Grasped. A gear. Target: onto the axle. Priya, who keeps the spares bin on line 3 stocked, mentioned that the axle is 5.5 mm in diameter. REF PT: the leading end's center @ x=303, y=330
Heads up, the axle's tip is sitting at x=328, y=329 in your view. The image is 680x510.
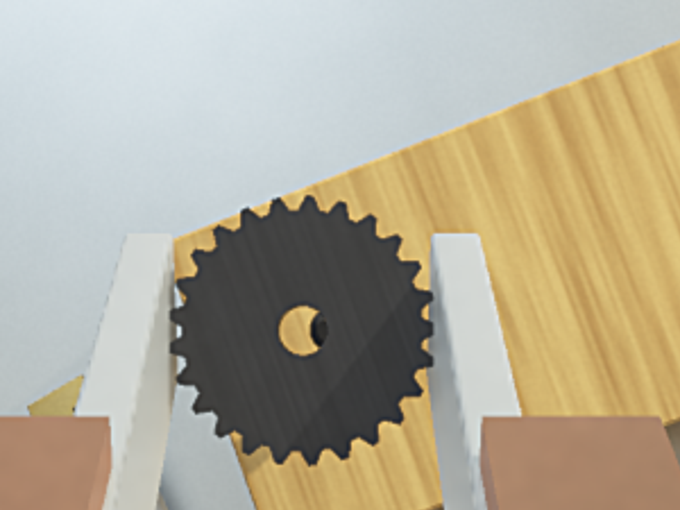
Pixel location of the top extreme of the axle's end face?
x=328, y=318
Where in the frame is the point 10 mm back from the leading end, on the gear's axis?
x=302, y=330
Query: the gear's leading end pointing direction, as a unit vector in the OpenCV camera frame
[0.00, 0.06, 1.00]
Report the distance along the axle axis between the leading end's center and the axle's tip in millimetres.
Can't tell exactly from nearly end-on: probably 0 to 8 mm. A look from the side would help.
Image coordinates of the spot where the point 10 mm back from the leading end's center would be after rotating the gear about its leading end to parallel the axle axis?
x=287, y=329
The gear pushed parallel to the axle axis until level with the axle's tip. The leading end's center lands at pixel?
x=307, y=331
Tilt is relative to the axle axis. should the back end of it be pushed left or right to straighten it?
left
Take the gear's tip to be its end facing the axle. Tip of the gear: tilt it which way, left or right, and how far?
10° to the right
